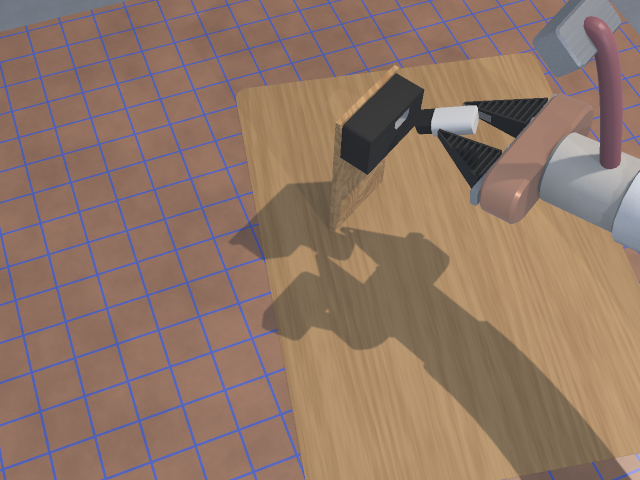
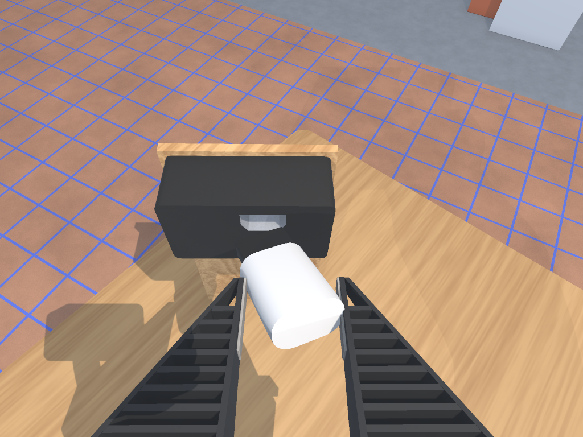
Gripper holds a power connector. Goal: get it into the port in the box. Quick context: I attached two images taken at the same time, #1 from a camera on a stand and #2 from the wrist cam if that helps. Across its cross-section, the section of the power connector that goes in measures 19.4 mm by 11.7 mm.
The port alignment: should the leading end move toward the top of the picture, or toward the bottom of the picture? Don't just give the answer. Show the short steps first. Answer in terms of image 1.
Leading end at [419, 123], port at [401, 119]
Gap along the axis ≈ 16.4 mm
Pushed straight in, it lands at [402, 113]
Its miss has a component of 6.0 px toward the top of the picture
Scale that way ≈ 1.25 px/mm
Offset = 6.0 / 1.25 = 4.8 mm
So: Down
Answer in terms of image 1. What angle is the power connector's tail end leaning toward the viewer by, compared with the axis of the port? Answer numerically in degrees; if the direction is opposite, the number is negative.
6
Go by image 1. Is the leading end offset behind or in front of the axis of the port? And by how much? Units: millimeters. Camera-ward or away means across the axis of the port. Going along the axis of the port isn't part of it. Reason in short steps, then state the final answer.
Image 1: leading end at [419, 123], port at [401, 119]
Image 2: leading end at [260, 245], port at [263, 223]
Let g be the gap along the axis, d the offset away from image 1's camera, and s the offset downward in image 1
s ≈ -4.8 mm
In image 1 it looks 13.5 mm out along the axis: 0.95 g + 0.31 d = 13.5
In image 2 it looks -0.8 mm across the axis (right is positive): 0.65 d - 0.76 s = -0.8
Solving: g = 16.4 mm, d = -6.8 mm
So: In front, 6.8 mm
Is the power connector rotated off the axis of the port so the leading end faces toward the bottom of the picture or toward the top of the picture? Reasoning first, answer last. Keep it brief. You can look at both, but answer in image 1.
Leading end at [419, 123]
30 mm back along its center line: [455, 120]
If it were straight, that would be at [450, 141]
The difference has a component of 20.5 px toward the top of the picture
At about 1.3 px/mm, that's 20.5 / 1.3 = 15.8 mm
Its tail end leans asin(15.8 / 30) = 32° that way, so its leading end points toward the bottom of the picture
So: Down
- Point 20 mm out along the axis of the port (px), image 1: [421, 131]
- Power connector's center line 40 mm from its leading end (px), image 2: [301, 311]
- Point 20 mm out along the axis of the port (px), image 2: [262, 263]
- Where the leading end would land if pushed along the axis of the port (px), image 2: [261, 211]
